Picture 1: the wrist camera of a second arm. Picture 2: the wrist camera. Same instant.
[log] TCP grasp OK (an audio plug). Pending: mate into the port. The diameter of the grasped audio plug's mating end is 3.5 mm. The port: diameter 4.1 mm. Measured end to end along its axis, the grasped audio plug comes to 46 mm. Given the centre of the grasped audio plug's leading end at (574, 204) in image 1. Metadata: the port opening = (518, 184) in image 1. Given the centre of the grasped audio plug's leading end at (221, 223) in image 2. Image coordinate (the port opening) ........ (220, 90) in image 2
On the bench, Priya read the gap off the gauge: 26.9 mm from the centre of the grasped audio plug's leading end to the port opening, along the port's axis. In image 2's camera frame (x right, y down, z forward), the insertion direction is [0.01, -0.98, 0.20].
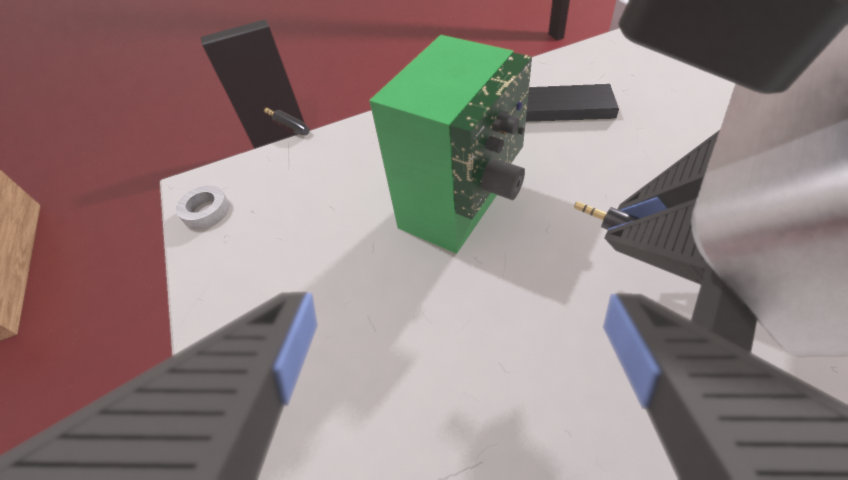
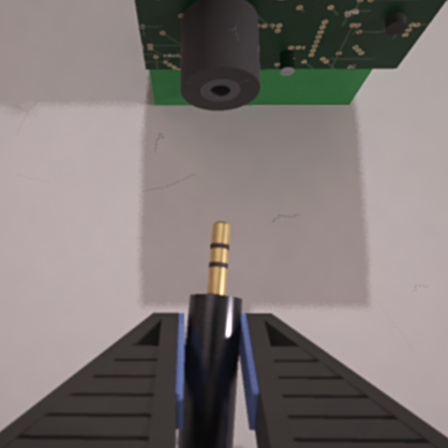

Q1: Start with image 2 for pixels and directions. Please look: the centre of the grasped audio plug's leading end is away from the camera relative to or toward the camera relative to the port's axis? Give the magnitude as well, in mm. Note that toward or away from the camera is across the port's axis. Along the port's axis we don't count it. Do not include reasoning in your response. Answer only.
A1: Away, 1 mm
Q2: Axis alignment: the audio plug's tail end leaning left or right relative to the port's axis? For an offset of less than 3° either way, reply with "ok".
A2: Left
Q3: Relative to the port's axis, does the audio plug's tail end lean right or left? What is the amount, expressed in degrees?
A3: Left, 4.7°
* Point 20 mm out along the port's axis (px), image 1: (560, 198)
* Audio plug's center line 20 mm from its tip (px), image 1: (620, 222)
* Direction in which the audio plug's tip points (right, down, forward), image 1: [-0.81, -0.42, 0.42]
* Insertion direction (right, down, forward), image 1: [-0.85, -0.36, 0.38]
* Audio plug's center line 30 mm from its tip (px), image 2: (209, 388)
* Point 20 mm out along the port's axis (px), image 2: (221, 187)
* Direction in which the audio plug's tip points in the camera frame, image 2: [0.09, -0.98, 0.19]
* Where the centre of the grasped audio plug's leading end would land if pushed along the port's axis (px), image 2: (220, 92)
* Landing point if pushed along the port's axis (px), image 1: (518, 185)
